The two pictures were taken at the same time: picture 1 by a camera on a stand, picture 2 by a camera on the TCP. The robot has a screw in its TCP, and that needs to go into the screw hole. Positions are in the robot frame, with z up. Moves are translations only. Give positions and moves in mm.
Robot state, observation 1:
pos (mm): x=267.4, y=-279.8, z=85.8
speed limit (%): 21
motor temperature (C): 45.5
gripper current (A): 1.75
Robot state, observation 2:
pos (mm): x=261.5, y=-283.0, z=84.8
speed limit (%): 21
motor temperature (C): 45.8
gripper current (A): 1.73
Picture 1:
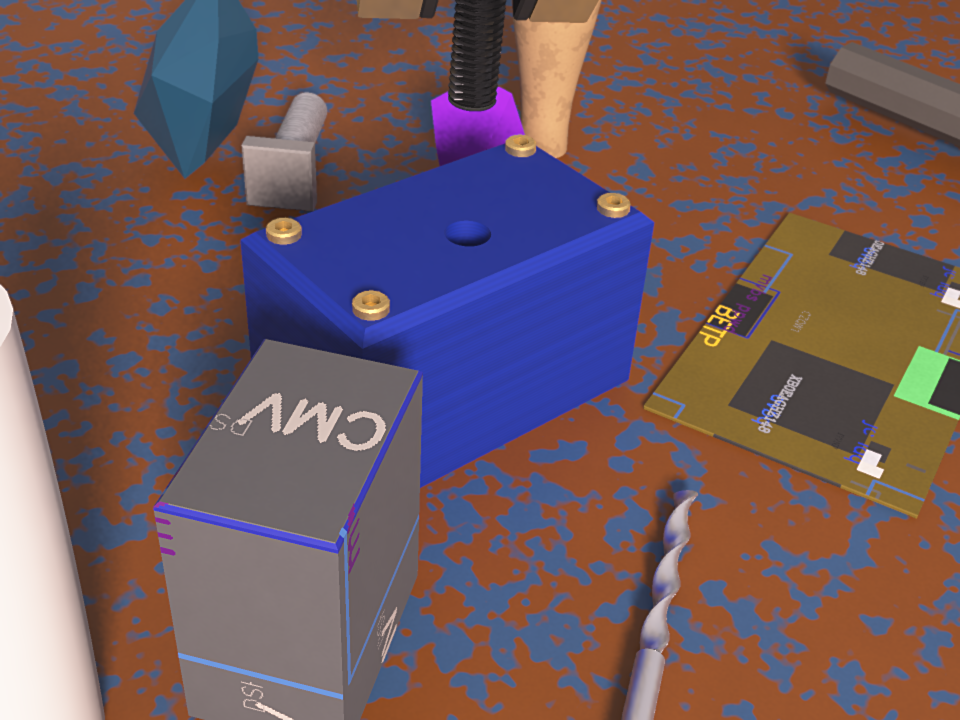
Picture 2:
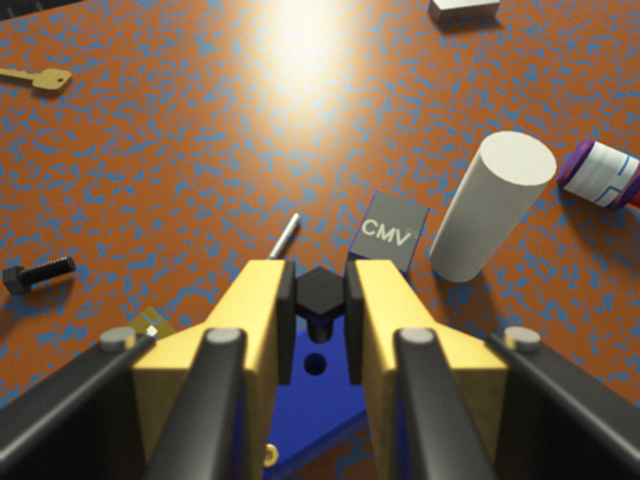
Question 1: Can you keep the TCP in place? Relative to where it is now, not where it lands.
x=0.0, y=0.0, z=0.0
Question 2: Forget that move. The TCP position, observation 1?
x=267.4, y=-279.8, z=85.8
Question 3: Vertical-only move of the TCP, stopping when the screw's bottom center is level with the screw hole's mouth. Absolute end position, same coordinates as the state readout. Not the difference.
x=261.5, y=-283.0, z=58.5
